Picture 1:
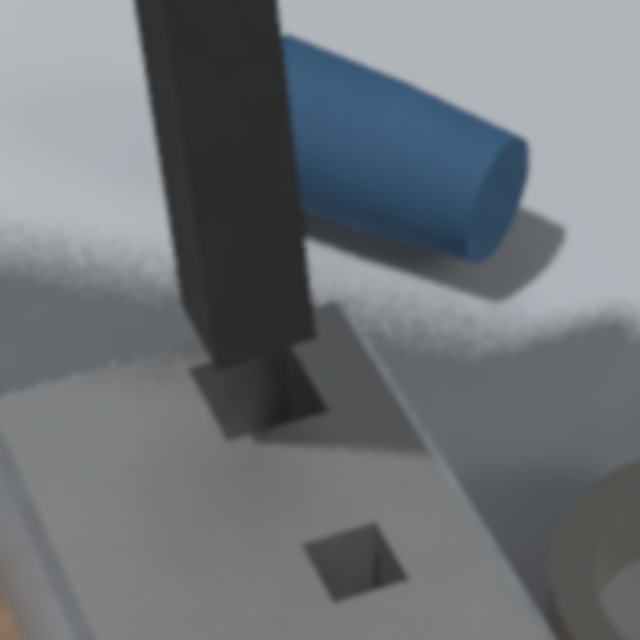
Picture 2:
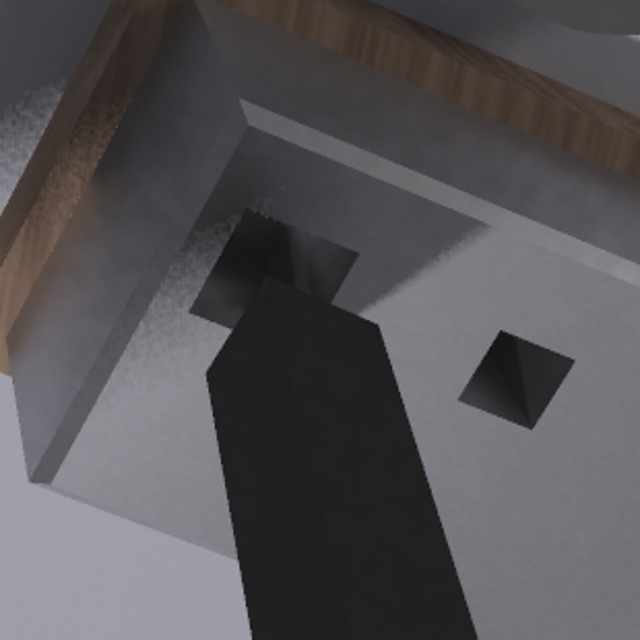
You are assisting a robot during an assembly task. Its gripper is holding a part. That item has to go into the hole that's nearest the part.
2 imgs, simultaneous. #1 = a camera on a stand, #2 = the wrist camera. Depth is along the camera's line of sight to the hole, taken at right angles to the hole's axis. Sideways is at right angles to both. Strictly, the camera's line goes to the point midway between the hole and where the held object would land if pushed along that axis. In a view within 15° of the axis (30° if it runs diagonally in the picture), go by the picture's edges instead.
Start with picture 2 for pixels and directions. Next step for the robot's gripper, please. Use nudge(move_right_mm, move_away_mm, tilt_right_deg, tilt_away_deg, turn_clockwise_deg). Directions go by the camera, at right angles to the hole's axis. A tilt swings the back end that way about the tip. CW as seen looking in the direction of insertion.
nudge(0.8, -0.6, 5, -1, -1)
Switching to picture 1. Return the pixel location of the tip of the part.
x=248, y=321
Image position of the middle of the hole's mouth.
x=257, y=389
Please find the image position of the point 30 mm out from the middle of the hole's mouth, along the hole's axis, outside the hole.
x=254, y=199
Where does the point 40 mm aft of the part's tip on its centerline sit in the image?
x=210, y=48
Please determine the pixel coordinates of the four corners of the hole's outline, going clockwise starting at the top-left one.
x=187, y=368, x=287, y=339, x=329, y=411, x=227, y=441
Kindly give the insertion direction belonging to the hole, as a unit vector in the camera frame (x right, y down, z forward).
[0.07, 0.77, 0.64]
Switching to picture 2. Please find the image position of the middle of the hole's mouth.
x=273, y=283
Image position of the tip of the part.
x=291, y=348
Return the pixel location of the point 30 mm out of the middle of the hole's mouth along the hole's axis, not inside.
x=340, y=448
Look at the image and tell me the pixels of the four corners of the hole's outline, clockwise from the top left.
x=246, y=207, x=359, y=253, x=299, y=356, x=188, y=312
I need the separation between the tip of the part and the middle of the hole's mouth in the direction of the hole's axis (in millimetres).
11.5 mm
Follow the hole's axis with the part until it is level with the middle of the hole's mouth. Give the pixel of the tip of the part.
x=268, y=290
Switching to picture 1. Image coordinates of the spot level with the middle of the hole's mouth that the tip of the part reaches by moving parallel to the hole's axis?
x=249, y=391
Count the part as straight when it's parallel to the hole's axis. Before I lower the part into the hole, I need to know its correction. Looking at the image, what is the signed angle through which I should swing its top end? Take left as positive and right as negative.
-5°
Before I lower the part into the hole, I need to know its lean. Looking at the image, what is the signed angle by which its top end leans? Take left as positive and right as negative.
5°
